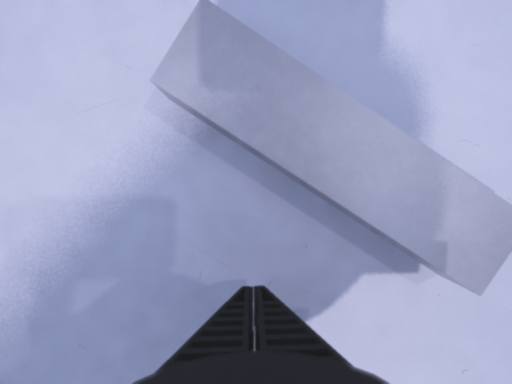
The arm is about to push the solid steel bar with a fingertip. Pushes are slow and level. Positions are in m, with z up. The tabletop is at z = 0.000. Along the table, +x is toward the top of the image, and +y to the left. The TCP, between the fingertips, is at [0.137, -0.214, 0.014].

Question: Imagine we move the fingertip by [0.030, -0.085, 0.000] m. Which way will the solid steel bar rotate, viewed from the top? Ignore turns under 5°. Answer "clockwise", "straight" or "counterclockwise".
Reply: counterclockwise

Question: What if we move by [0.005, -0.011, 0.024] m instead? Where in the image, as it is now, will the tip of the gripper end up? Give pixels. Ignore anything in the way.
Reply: [292, 316]
